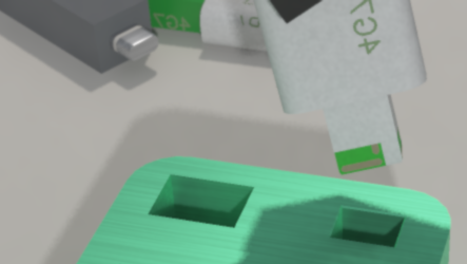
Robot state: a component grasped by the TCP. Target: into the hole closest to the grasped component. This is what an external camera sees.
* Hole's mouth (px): (367, 226)
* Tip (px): (371, 160)
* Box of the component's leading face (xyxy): [341, 146, 401, 175]
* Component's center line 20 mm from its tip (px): (341, 37)
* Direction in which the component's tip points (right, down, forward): [0.22, 0.88, 0.42]
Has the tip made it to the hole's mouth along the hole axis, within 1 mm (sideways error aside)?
No
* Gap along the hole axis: 8.6 mm
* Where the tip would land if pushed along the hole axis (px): (371, 203)
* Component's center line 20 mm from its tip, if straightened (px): (371, 50)
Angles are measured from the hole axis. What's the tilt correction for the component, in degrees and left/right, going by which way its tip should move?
13° left
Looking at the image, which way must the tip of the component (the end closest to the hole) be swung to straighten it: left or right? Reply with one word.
left
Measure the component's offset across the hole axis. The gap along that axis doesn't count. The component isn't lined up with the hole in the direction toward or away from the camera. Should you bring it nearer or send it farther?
Nearer
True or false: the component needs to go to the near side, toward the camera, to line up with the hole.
True
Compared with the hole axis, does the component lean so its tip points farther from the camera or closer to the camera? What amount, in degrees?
Closer, 17 degrees
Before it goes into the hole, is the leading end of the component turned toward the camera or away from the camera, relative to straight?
toward
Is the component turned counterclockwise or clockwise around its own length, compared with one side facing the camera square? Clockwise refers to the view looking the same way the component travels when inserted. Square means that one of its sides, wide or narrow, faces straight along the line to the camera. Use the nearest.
Clockwise
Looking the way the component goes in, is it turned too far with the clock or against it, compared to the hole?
Against it
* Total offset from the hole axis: 5.5 mm
